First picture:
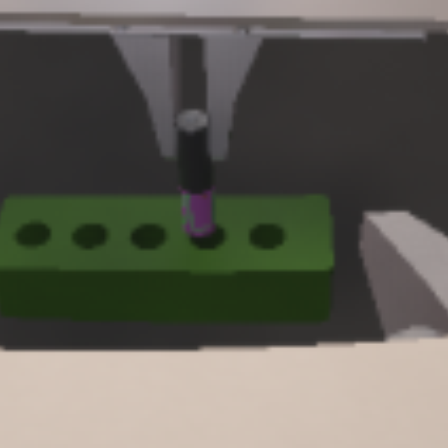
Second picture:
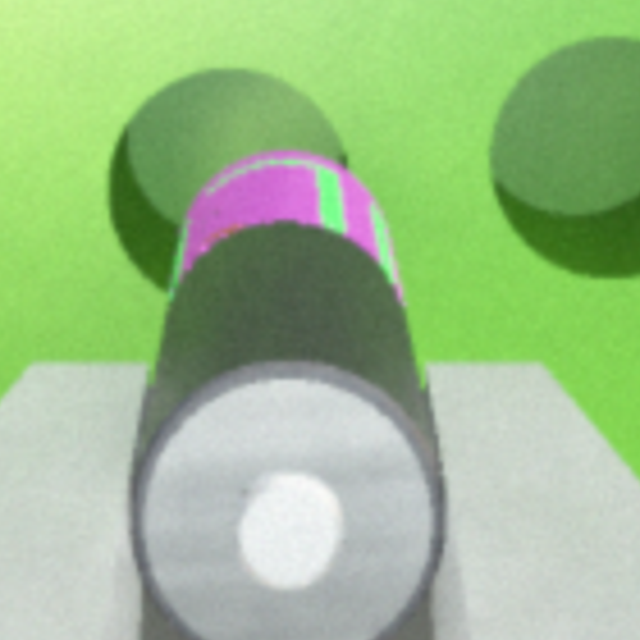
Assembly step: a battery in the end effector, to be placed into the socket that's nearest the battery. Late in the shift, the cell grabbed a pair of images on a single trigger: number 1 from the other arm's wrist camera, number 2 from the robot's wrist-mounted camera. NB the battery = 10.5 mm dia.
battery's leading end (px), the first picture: (200,225)
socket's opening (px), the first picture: (207,236)
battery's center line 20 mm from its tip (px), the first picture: (196,180)
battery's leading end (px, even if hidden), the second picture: (284,255)
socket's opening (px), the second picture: (228,189)
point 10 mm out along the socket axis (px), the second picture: (224,229)
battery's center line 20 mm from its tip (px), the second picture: (285,350)
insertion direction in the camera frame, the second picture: [0.00, -0.02, 1.00]
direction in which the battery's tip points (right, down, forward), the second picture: [0.00, -0.01, 1.00]
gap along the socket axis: 2.0 mm
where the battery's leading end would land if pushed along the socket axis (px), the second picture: (284,247)
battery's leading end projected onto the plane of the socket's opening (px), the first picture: (200,229)

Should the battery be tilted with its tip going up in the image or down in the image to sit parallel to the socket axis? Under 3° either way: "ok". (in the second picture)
ok

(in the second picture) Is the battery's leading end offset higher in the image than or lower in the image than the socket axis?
lower

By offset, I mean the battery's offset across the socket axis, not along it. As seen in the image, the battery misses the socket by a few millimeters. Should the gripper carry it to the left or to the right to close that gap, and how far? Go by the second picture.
To the left, 2.8 mm

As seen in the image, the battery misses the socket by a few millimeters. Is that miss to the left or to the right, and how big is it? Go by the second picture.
To the right, 2.8 mm

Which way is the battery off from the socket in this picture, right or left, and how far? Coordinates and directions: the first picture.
Left, 2.2 mm

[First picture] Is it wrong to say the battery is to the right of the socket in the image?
Yes
